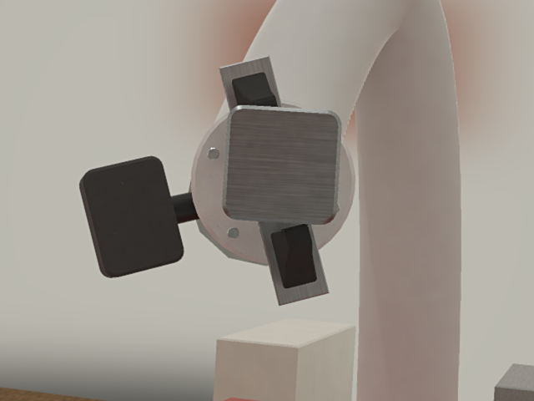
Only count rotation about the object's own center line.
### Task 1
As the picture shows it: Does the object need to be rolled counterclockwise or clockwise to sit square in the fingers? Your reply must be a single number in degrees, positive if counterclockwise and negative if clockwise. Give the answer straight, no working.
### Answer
18

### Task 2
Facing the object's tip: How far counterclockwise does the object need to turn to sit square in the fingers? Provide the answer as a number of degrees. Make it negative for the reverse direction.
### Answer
18
